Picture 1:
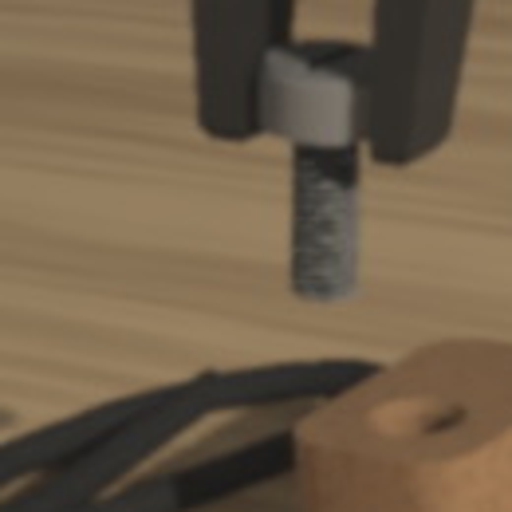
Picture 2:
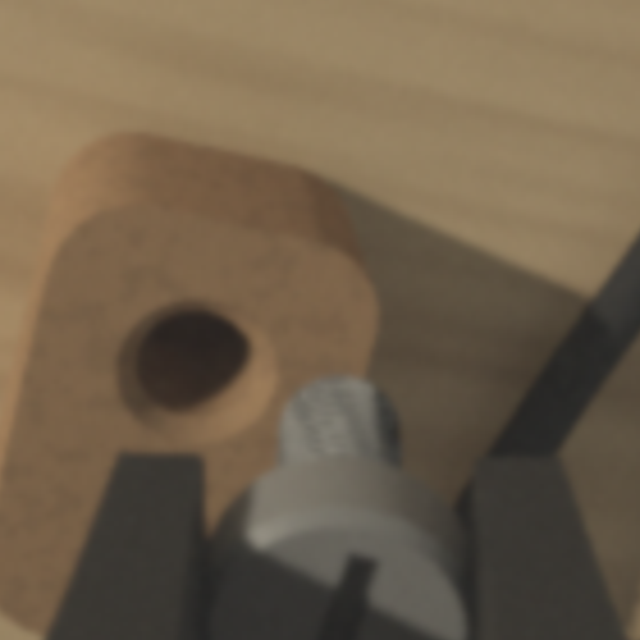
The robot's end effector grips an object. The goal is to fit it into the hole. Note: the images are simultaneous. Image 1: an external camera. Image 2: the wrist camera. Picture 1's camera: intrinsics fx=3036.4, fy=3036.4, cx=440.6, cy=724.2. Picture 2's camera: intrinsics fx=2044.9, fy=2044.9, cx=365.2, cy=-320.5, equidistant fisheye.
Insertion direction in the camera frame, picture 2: [-0.12, -0.10, 0.99]
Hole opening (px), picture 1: [416, 416]
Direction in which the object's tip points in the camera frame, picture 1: [-0.03, 0.85, 0.52]
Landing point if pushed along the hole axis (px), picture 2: [315, 327]
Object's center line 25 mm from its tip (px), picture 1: [327, 78]
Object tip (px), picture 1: [324, 289]
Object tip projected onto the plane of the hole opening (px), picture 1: [336, 423]
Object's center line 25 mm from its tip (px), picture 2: [337, 615]

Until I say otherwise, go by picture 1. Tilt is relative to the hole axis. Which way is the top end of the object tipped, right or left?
It's tipped right.
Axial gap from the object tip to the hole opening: 1.64 cm
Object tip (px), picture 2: [340, 426]
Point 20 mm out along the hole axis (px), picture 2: [210, 502]
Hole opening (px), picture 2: [196, 372]

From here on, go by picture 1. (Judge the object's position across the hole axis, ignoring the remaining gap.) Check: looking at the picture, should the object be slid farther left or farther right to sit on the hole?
Farther right

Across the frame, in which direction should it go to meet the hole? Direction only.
right

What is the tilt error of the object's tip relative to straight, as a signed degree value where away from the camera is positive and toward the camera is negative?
+4°

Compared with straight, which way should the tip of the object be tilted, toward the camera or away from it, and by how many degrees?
Toward the camera, 4°
